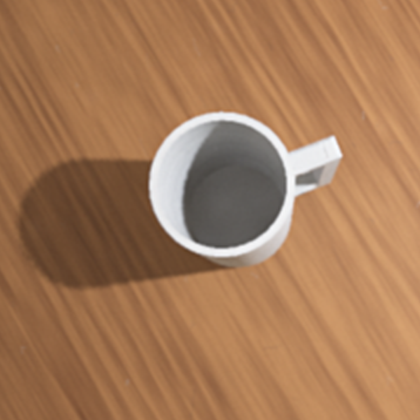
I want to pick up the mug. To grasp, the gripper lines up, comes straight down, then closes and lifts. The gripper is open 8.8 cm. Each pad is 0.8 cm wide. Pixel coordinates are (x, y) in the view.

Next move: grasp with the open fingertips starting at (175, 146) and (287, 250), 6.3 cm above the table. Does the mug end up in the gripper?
Yes.
